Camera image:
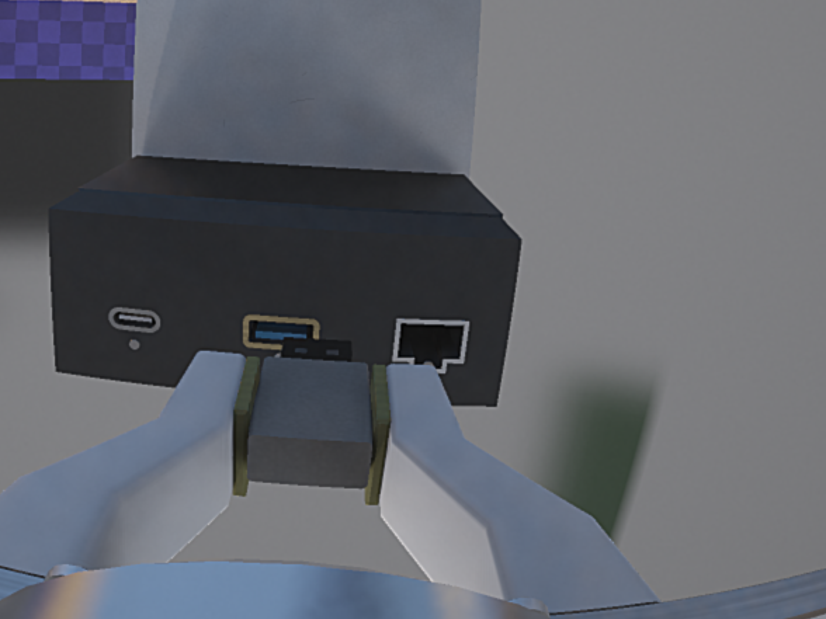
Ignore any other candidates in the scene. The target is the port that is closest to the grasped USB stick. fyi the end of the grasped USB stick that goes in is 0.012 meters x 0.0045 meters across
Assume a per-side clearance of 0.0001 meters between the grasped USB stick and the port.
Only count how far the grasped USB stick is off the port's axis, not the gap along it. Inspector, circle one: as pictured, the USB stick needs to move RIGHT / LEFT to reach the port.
Left

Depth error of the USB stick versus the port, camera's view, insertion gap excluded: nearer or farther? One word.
nearer

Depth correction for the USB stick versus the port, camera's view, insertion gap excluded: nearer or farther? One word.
farther

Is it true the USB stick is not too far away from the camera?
Yes
